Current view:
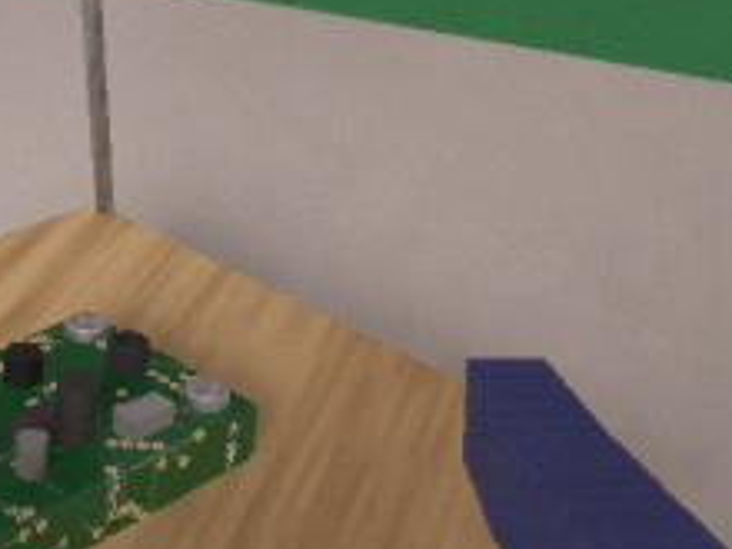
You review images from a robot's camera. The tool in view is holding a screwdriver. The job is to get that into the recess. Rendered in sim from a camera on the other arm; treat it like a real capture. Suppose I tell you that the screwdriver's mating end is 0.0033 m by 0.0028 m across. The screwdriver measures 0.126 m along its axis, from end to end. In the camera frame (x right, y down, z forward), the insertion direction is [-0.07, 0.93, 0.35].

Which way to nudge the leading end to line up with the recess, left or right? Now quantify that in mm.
5 mm right
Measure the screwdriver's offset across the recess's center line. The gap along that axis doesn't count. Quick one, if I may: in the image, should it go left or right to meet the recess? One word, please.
right
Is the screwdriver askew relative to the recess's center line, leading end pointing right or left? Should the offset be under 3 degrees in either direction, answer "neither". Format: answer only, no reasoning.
Right
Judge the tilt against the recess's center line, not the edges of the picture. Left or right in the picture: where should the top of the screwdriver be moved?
Right
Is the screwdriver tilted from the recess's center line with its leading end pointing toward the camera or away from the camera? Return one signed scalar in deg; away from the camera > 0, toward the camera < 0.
1.5
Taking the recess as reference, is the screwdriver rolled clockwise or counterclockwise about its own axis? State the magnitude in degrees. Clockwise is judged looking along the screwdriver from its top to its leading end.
Can't tell exactly from this view: somewhere between 31.0 degrees clockwise and 40.0 degrees counterclockwise. I'd look again from closer, or from another side.
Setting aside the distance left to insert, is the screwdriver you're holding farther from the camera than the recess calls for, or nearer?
Farther
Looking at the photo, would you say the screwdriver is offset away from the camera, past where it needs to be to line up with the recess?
Yes
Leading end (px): (105, 211)
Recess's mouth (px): (128, 339)
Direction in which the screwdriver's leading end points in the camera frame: [0.04, 0.93, 0.37]
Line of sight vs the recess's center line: 60.8 degrees
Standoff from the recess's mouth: 2 mm
